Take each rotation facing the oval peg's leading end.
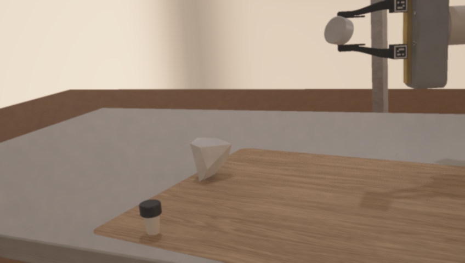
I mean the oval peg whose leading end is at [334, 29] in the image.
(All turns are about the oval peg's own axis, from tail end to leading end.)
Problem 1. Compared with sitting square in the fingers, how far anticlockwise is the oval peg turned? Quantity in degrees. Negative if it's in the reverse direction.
-27

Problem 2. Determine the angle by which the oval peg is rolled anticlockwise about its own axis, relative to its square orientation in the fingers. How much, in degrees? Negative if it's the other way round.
-27

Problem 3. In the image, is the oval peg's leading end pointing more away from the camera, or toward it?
Toward
